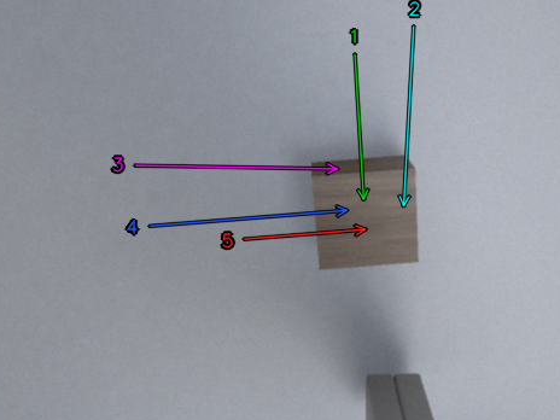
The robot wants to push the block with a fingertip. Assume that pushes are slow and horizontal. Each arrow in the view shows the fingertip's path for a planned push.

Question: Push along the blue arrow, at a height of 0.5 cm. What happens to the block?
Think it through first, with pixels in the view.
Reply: The push goes from (149, 226) to (346, 210).
In the view, it goes mostly right.
The center of mass is at (363, 211).
The push's line passes through the center of mass.
Pushing right, through the center of mass, slides it with almost no turn.
Answer: It slides along with almost no turn.
